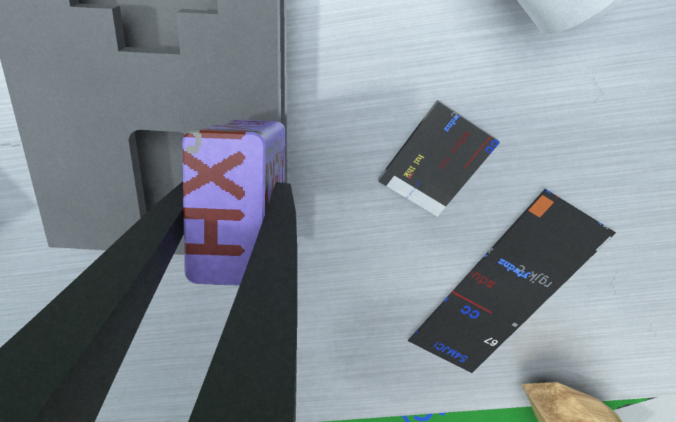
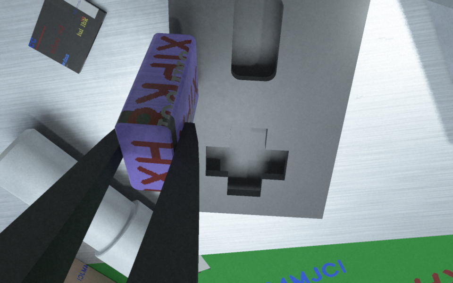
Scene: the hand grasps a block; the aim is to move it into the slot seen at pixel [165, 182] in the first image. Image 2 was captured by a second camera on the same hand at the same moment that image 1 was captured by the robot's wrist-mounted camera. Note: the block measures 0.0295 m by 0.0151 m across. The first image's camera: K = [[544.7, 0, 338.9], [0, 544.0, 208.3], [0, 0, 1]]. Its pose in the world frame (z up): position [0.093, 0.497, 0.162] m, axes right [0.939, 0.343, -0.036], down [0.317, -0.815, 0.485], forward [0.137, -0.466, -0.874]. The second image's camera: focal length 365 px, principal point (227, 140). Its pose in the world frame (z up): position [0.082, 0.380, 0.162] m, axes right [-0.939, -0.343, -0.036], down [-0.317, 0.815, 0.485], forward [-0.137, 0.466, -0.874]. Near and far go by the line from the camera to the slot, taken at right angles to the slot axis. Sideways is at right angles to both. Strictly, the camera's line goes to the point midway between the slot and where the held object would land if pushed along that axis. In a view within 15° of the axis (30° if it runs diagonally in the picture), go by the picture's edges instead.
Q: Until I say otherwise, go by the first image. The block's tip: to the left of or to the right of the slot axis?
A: Right
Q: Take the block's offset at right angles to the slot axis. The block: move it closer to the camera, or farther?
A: Farther
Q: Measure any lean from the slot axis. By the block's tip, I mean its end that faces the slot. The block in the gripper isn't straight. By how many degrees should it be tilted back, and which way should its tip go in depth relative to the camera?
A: 16°, tip toward the camera
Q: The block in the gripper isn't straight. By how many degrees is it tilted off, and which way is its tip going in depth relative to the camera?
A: 16°, tip away from the camera
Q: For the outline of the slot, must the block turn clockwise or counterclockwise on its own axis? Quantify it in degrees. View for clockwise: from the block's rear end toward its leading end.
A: 0 degrees
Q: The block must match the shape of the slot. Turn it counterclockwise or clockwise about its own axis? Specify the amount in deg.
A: 0 degrees
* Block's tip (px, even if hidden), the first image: (256, 175)
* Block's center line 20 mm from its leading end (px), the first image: (244, 188)
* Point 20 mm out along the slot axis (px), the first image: (141, 216)
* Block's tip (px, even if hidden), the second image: (177, 68)
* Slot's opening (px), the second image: (256, 40)
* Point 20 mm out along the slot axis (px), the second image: (258, 54)
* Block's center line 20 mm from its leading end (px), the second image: (166, 103)
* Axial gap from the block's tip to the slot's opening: 11.0 mm
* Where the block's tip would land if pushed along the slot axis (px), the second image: (181, 60)
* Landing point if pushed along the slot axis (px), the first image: (262, 159)
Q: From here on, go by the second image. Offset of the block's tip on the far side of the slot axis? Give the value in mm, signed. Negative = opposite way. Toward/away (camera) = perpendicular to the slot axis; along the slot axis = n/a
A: 14.3
